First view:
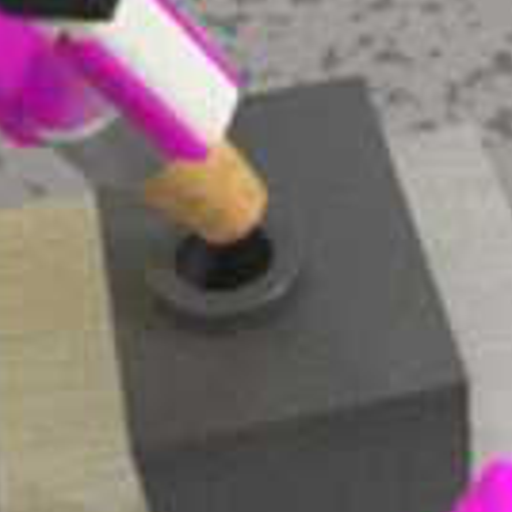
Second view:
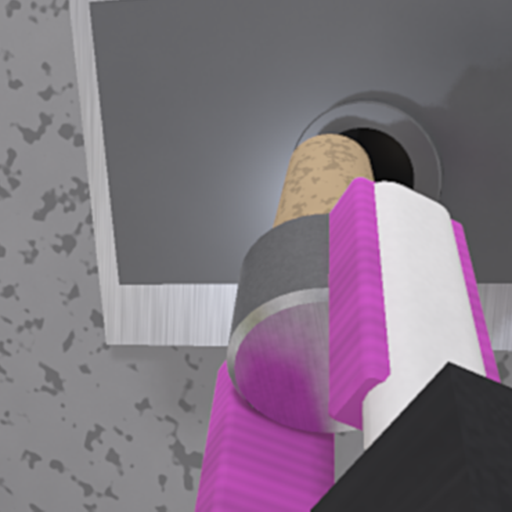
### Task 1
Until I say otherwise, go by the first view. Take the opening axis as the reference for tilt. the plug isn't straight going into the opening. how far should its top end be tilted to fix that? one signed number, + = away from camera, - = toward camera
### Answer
+11°
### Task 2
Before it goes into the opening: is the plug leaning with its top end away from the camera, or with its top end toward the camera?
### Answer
toward
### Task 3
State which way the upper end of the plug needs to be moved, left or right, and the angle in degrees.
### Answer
Right, 24 degrees
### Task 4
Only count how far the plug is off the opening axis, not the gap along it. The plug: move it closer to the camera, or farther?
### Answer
Closer
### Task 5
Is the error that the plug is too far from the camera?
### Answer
Yes
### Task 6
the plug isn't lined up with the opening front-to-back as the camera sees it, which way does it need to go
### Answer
forward, toward the camera
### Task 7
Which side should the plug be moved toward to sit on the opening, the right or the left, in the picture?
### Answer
left
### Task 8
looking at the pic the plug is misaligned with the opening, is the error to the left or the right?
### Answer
to the right
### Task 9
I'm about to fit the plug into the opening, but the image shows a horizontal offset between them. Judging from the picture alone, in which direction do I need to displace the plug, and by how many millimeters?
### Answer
Left, 3 mm.
